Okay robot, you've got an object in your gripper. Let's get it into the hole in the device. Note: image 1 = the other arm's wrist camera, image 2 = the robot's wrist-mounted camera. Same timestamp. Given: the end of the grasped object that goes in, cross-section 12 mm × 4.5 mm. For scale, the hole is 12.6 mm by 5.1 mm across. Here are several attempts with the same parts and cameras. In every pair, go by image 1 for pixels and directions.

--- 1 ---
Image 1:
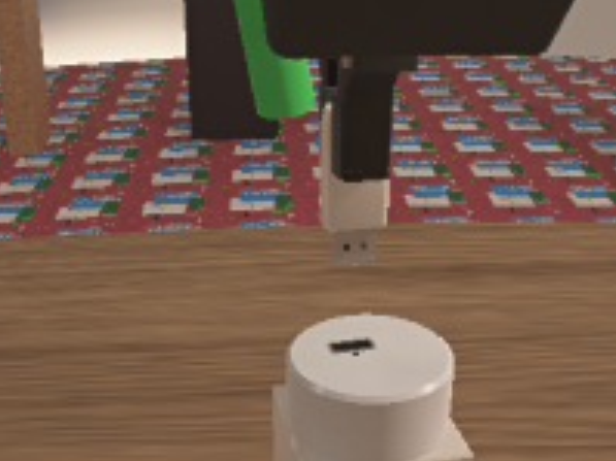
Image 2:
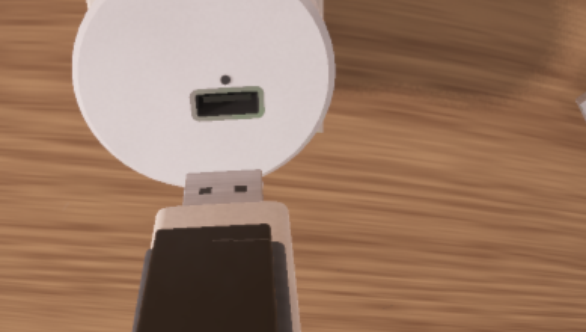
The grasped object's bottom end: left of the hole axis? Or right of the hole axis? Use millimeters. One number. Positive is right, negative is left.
0
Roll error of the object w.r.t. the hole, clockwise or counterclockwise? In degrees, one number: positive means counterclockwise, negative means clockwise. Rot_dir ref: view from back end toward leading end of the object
0
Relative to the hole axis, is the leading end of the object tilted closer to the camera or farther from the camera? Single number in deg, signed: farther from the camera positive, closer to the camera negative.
0
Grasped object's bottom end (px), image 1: x=353, y=261
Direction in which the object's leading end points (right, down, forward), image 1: [0.02, 0.85, 0.52]

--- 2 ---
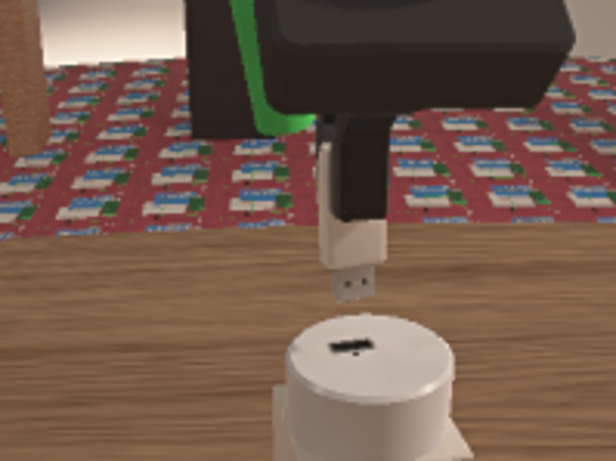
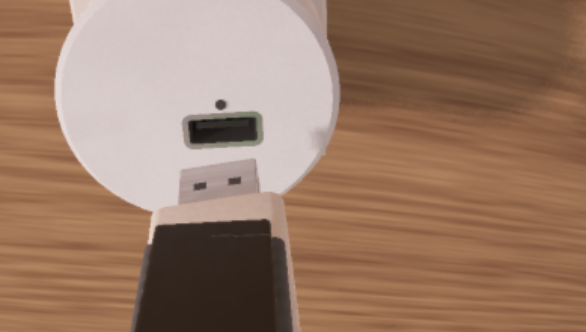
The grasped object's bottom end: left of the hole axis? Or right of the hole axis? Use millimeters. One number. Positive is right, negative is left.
0
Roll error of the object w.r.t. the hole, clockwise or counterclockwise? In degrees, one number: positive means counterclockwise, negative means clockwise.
6
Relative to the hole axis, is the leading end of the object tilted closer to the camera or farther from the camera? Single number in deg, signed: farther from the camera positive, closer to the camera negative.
-2
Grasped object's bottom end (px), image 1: x=353, y=297
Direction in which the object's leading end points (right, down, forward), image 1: [0.05, 0.87, 0.49]

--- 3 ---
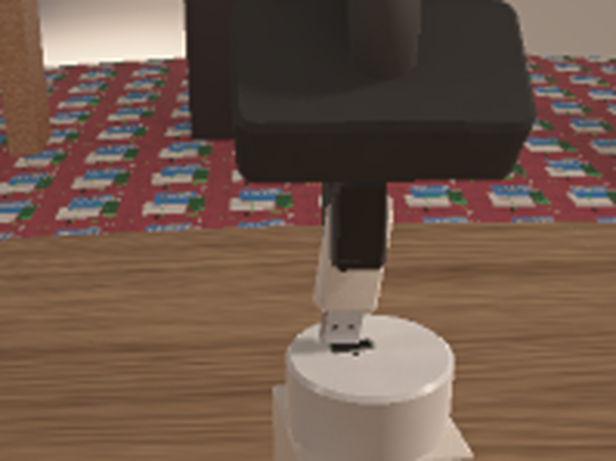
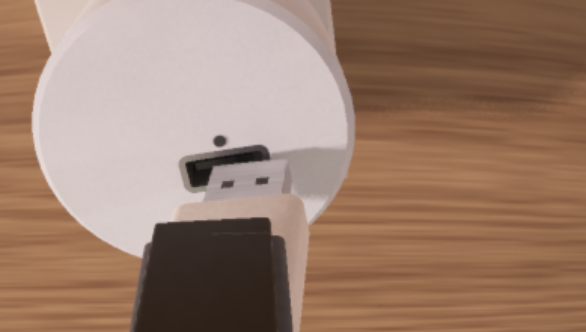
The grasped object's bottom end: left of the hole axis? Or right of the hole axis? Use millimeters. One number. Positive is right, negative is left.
-4
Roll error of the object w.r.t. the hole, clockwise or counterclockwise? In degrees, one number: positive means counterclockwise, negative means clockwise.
3
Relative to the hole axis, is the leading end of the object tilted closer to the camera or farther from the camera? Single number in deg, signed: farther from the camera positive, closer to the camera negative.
-4
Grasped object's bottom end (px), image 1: x=338, y=340
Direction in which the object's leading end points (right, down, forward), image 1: [-0.13, 0.88, 0.46]

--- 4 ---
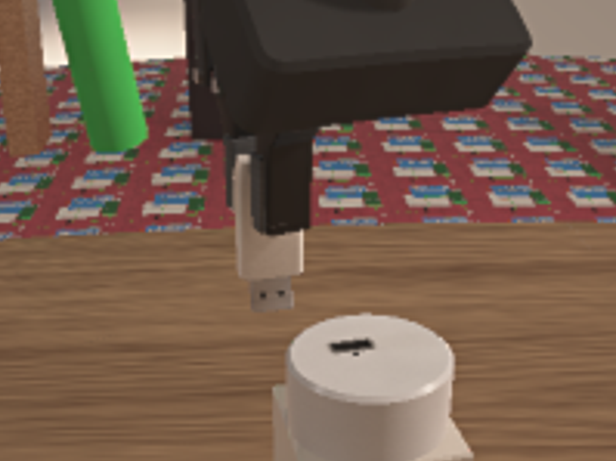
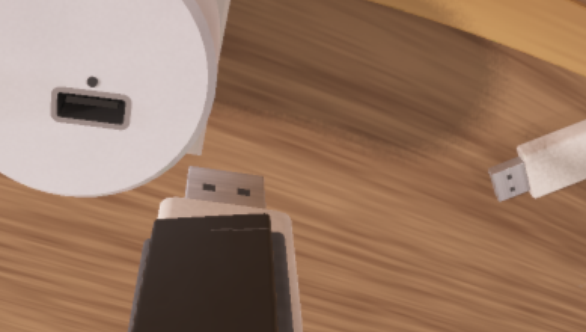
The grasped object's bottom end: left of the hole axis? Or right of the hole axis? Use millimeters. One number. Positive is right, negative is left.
-25
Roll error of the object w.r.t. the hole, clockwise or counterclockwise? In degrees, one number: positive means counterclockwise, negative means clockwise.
1
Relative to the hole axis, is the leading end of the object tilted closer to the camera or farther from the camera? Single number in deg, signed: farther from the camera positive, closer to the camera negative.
0
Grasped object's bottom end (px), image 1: x=271, y=307
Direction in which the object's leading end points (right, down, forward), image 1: [0.02, 0.85, 0.52]
